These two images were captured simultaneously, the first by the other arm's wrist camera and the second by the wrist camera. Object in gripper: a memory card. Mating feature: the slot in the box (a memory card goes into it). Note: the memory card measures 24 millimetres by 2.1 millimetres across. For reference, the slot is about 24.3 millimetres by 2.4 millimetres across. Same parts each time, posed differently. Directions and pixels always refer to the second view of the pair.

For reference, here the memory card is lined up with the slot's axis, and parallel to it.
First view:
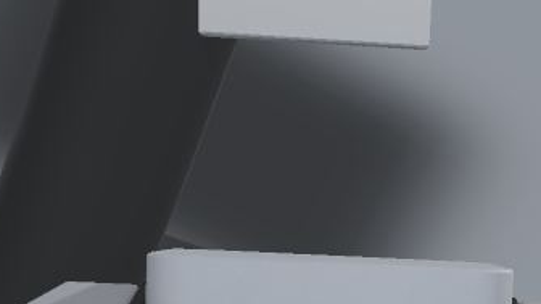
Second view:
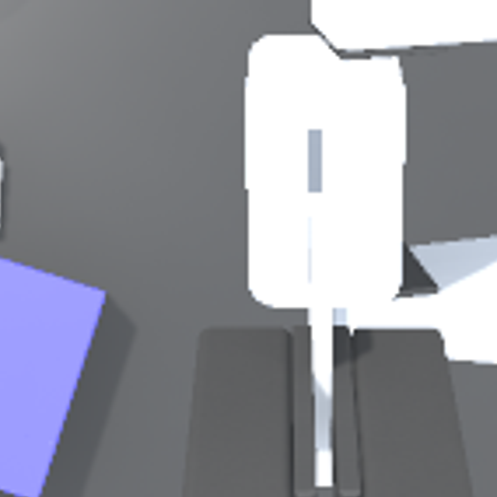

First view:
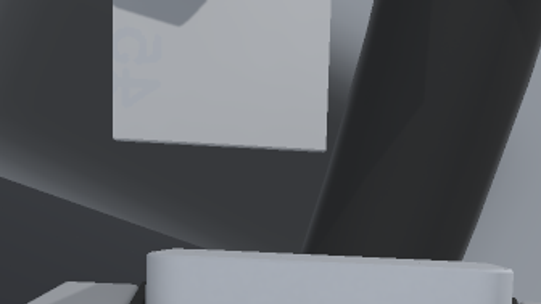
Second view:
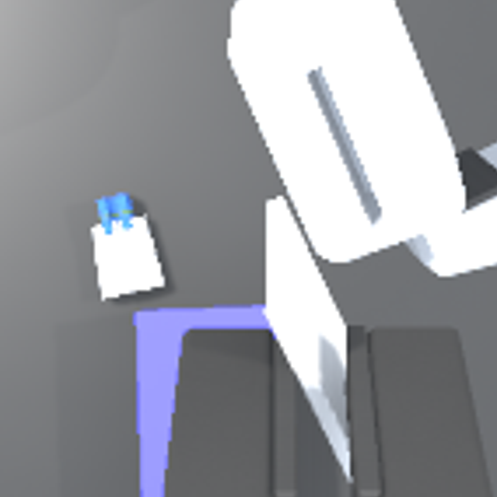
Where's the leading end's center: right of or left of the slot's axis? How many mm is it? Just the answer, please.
Left, 6 mm
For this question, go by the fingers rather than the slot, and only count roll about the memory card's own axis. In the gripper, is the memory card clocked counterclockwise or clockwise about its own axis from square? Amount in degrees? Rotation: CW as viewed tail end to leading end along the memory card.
Counterclockwise, 24°
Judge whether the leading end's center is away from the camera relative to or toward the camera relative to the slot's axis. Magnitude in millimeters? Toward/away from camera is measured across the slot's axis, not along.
Away, 13 mm
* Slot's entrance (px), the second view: [346, 148]
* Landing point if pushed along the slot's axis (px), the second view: [310, 238]

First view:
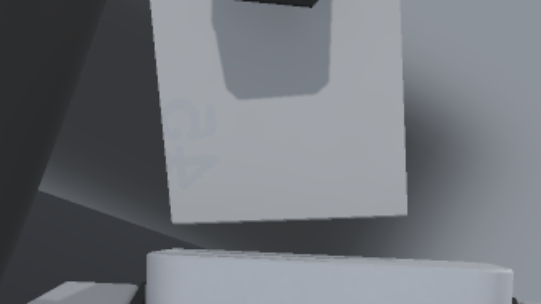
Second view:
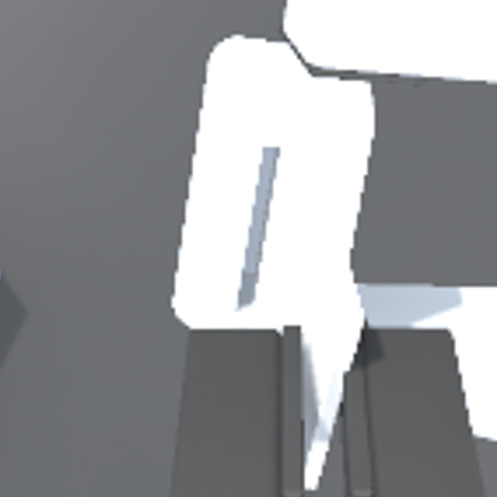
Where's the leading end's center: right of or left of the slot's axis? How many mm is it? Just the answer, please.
Right, 5 mm
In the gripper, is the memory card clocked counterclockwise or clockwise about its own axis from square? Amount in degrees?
Clockwise, 13°
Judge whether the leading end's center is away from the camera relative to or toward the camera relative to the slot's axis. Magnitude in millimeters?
Away, 3 mm
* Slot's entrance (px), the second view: [257, 231]
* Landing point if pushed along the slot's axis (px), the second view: [297, 249]

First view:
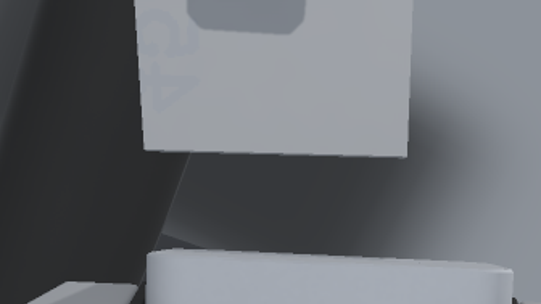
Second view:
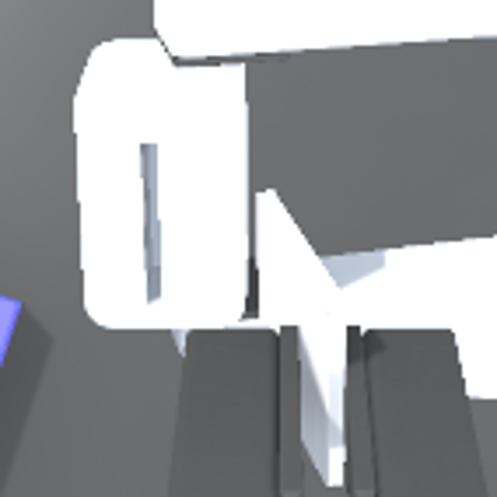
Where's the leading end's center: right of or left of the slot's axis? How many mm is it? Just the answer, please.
Right, 16 mm
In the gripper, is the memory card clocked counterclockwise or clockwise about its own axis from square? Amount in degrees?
0°
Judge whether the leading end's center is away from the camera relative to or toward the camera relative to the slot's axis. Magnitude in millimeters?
Away, 1 mm
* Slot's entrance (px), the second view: [151, 225]
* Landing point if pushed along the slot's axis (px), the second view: [266, 243]
